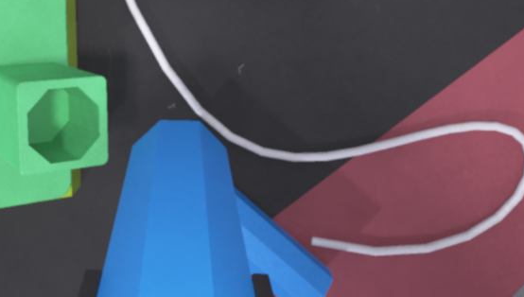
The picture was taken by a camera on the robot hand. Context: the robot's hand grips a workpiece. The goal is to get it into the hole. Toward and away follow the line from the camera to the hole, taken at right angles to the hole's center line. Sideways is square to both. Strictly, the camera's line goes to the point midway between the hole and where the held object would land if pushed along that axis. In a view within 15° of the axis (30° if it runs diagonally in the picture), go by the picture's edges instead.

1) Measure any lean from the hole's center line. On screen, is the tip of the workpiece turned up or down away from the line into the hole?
up
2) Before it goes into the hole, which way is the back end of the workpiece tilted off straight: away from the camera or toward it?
The back end is tilted 23° toward the camera.
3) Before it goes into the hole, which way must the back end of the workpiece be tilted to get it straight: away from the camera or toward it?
The back end must be tilted 23° away from the camera.
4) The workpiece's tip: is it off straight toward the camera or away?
Away, by 23°.
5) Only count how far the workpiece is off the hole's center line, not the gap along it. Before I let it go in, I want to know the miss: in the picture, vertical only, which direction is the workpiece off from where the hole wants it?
Up
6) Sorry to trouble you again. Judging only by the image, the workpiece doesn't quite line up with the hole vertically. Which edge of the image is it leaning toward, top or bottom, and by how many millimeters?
Top, 5.2 mm
